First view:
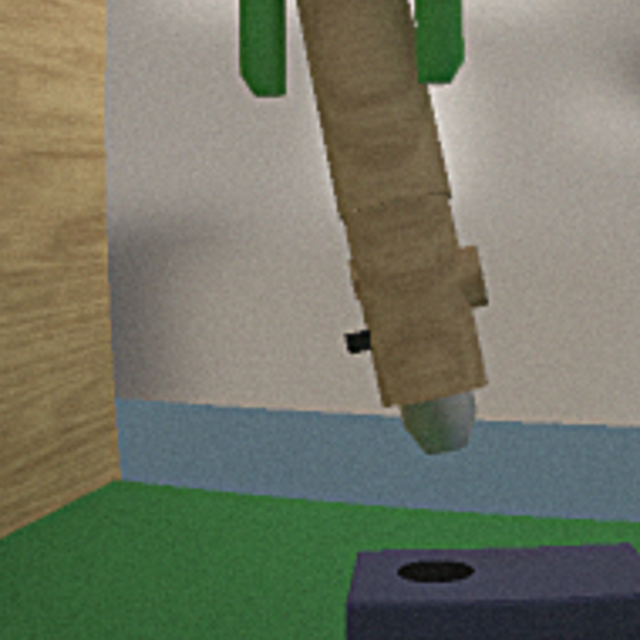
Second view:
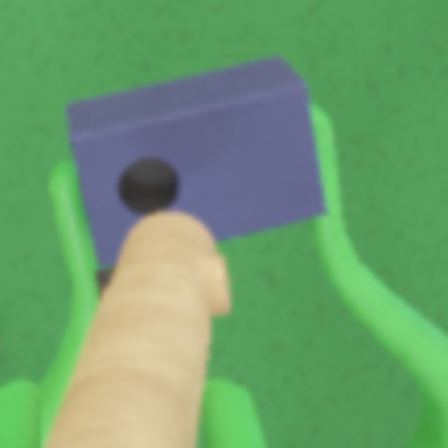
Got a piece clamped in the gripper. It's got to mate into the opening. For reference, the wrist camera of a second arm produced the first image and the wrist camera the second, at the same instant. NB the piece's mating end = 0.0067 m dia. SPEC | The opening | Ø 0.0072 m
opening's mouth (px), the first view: (435, 571)
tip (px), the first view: (446, 449)
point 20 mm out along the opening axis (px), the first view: (432, 357)
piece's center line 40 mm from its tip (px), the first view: (355, 17)
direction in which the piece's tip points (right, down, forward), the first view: [0.21, 0.98, -0.01]
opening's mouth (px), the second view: (148, 187)
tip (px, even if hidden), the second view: (173, 240)
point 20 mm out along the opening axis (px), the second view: (167, 250)
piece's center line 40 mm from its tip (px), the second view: (127, 426)
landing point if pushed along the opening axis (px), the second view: (161, 203)
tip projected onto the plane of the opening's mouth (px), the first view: (448, 578)
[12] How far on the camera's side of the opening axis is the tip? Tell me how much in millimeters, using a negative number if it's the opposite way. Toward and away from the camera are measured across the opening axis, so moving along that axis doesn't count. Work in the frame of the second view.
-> -2.4
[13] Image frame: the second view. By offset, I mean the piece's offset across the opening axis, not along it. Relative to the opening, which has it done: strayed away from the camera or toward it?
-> away
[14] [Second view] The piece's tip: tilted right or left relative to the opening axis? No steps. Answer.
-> right
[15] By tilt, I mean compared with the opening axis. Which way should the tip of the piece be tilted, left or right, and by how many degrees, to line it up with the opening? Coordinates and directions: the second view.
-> Left, 11 degrees
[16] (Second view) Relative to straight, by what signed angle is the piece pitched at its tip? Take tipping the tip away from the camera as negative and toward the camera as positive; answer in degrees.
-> -4°
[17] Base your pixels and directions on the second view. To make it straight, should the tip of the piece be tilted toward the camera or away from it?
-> The tip should be tilted 4° toward the camera.
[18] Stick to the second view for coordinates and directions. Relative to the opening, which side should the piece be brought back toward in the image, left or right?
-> Left
